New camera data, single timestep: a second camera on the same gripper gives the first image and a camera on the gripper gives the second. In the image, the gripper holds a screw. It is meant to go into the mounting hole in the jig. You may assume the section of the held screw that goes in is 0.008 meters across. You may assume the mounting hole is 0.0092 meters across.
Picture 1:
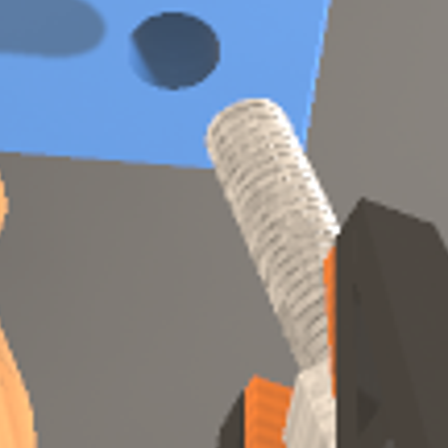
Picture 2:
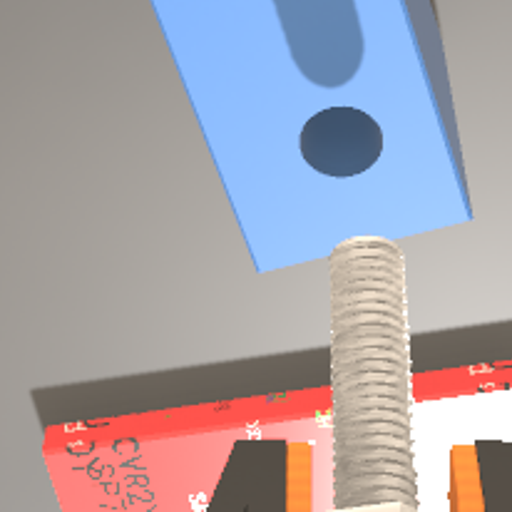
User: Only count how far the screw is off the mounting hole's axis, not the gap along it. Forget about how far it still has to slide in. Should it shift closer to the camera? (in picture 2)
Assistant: Yes
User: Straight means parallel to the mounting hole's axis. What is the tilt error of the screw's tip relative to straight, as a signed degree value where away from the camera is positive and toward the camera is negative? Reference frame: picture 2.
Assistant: -18.1°
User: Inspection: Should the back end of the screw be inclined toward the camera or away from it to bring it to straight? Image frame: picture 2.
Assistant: The back end should be inclined 18.1° toward the camera.
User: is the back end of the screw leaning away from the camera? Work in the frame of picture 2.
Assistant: yes
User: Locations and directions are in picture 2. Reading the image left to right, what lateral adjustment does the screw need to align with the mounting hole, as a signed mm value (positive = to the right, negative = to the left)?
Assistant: -2 mm
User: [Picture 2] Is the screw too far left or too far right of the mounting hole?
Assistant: right
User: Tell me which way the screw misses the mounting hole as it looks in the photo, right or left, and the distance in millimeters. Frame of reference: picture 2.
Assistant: Right, 2 millimeters
